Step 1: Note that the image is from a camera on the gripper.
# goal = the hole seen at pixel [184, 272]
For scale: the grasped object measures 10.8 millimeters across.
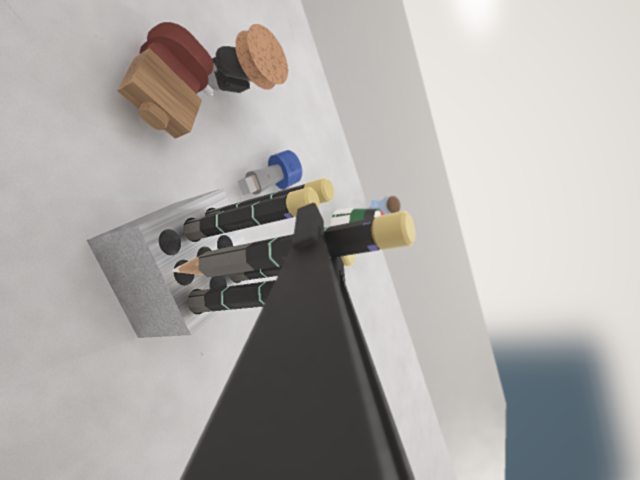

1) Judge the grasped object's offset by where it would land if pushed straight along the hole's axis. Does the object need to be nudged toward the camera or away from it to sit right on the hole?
Away from it

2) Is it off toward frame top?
Yes
